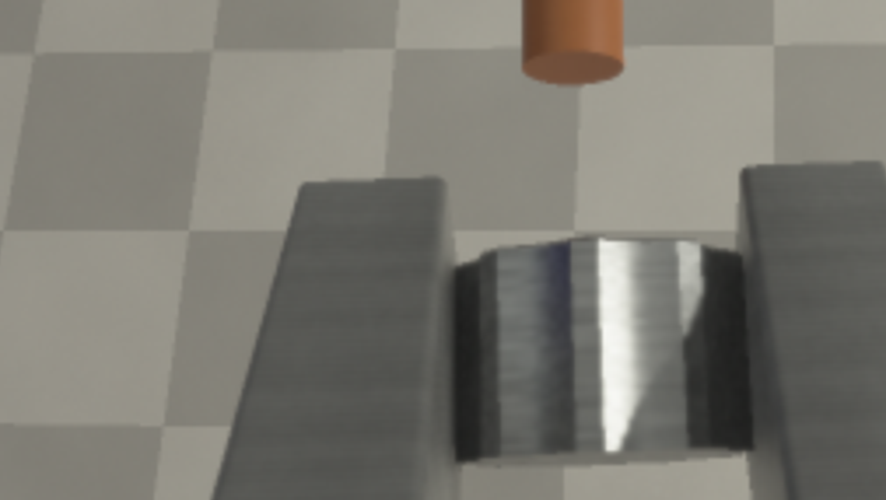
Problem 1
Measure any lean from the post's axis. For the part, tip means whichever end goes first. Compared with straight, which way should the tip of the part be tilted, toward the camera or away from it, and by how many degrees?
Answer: Away from the camera, 1.9°
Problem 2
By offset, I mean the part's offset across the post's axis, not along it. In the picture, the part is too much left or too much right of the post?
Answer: Too much right
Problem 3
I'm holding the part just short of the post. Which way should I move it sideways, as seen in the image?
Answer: Left.
